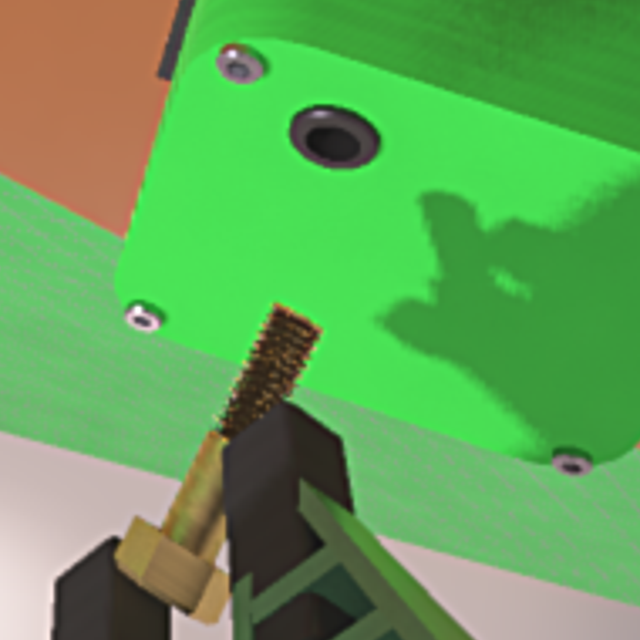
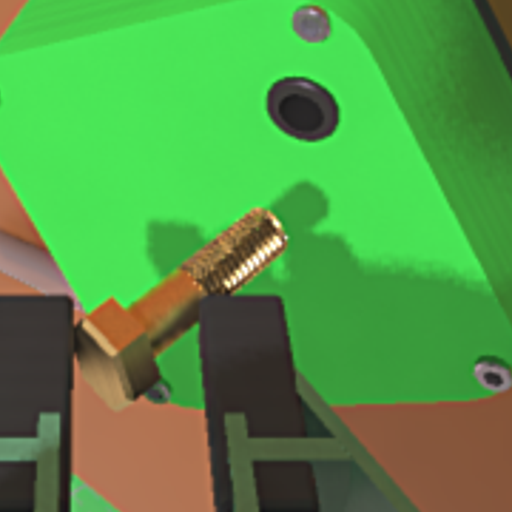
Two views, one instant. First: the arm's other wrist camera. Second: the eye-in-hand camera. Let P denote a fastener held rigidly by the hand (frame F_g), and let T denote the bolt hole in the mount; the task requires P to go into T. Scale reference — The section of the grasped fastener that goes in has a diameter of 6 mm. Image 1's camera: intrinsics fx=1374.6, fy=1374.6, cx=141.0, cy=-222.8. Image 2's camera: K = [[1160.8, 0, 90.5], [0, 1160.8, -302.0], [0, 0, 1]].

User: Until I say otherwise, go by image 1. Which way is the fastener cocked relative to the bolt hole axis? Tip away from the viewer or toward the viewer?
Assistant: toward

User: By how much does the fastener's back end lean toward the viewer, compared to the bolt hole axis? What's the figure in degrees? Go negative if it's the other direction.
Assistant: -22

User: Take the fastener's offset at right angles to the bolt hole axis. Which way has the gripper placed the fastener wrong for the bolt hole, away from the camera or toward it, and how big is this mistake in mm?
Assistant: Toward the camera, 1.7 mm.

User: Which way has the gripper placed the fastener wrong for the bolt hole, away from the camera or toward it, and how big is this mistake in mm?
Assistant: Toward the camera, 1.7 mm.

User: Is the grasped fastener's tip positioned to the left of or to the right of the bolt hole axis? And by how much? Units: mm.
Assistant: left, 0.4 mm

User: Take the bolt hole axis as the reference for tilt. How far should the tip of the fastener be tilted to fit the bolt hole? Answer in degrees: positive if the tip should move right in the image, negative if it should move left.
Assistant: -16°

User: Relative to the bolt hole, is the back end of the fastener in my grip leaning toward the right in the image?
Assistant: No
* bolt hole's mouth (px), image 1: [332, 143]
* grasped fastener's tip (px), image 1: [298, 316]
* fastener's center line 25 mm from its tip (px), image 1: [175, 569]
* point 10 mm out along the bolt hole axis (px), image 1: [319, 220]
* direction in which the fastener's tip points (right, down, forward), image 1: [0.50, -0.78, 0.38]
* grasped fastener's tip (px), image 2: [269, 229]
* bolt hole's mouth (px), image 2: [300, 113]
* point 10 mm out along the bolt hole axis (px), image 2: [283, 164]
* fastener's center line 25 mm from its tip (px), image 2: [114, 354]
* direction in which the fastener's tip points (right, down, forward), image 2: [0.76, -0.27, 0.59]
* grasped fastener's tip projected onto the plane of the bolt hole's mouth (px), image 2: [309, 107]
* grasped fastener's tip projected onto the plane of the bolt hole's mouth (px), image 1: [330, 134]
